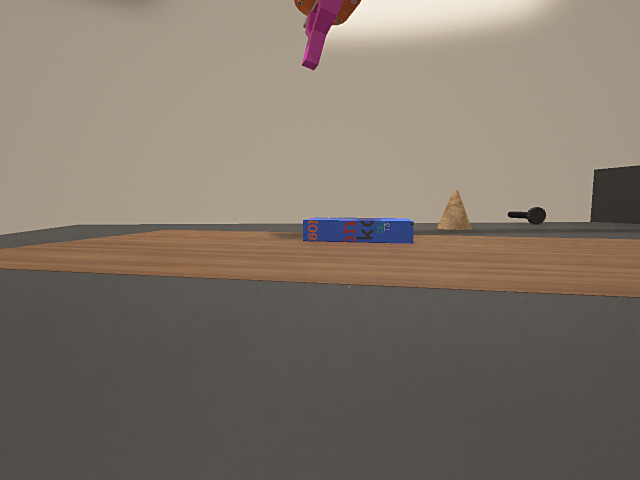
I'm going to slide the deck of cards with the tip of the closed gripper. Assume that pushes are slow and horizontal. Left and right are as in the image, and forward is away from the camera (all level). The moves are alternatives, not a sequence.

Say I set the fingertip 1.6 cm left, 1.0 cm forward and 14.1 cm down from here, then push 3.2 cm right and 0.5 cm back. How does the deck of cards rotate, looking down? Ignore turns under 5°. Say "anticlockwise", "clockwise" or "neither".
neither

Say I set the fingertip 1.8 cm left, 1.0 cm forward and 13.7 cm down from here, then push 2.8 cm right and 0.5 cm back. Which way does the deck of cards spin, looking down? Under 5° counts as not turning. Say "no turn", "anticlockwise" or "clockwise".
no turn

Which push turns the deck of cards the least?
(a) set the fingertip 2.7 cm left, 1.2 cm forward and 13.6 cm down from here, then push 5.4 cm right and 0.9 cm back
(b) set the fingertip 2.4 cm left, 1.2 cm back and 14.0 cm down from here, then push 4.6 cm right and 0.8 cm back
(a)
